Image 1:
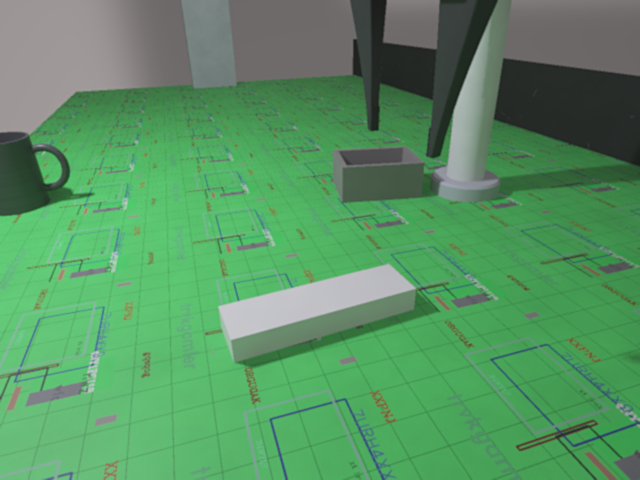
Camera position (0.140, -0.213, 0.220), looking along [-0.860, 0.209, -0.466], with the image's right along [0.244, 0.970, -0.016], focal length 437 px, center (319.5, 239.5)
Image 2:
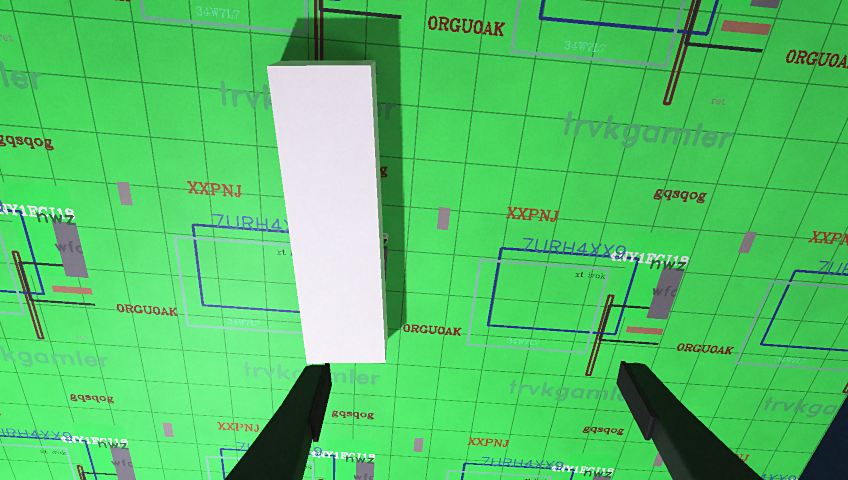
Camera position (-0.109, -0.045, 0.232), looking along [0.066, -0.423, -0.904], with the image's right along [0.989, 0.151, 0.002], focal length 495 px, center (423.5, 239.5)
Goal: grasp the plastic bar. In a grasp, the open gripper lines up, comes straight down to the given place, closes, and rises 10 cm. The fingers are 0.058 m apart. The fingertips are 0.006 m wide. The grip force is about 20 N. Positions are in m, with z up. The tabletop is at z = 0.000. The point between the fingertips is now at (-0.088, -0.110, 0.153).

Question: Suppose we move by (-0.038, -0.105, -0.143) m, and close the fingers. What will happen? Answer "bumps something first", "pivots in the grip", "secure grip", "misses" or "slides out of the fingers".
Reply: secure grip
